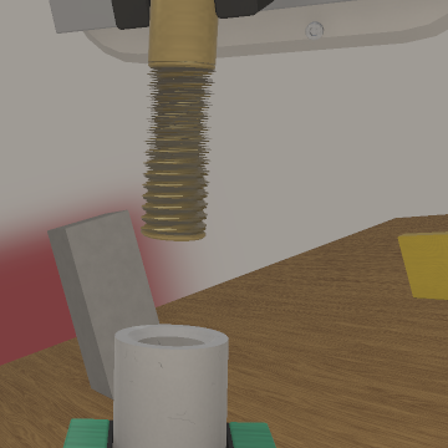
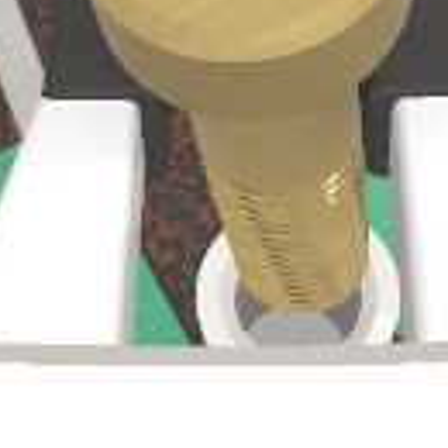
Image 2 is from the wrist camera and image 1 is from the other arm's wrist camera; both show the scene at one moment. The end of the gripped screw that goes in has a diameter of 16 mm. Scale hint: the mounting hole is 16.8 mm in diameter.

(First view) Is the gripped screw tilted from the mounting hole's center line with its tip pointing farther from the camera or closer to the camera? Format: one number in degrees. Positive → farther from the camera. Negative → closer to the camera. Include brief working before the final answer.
If it were straight, the gripped screw would be seen about 86° from end-on
It's seen about 80° from end-on
Its rear end leans 86 - 80 = 6° closer to the camera, so its tip points farther from the camera
Final answer: 6

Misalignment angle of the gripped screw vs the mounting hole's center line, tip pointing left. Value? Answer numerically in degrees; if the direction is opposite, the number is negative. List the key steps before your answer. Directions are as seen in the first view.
Tip at (173, 235)
50 mm back along its center line: (184, 17)
If it were straight, that would be at (177, 22)
The difference has a component of 6.3 px right
At about 4.35 px/mm, that's 6.3 / 4.35 = 1.4 mm
Its rear end leans asin(1.4 / 50) = 2° that way, so its tip points left
Final answer: 2

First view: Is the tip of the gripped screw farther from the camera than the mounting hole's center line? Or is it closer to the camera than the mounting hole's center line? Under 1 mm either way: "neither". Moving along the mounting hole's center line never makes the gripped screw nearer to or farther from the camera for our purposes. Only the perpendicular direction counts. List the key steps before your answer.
The first view: tip at (173, 235), mounting hole at (171, 335)
The second view: tip at (302, 252), mounting hole at (298, 295)
Let g be the gap along the axis, d the offset away from the first view's camera, and s the offset to the right in the first view
s ≈ -0.1 mm
In the first view it looks 23.2 mm out along the axis: 0.98 g + 0.21 d = 23.2
In the second view it looks 5.1 mm out along the axis: 0.21 g - 0.84 d - 0.5 s = 5.1
Solving: g = 23.7 mm, d = -0.1 mm
Final answer: neither
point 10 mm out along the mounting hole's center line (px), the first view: (172, 293)
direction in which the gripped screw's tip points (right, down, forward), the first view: [-0.04, 0.99, 0.13]
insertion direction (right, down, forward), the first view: [-0.02, 1.00, 0.01]
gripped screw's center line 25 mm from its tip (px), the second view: (288, 174)
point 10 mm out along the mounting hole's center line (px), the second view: (299, 279)
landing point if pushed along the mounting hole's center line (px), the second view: (298, 295)
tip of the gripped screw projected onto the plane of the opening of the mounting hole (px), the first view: (171, 335)

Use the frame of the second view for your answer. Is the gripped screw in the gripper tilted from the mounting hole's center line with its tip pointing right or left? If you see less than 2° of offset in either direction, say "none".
right
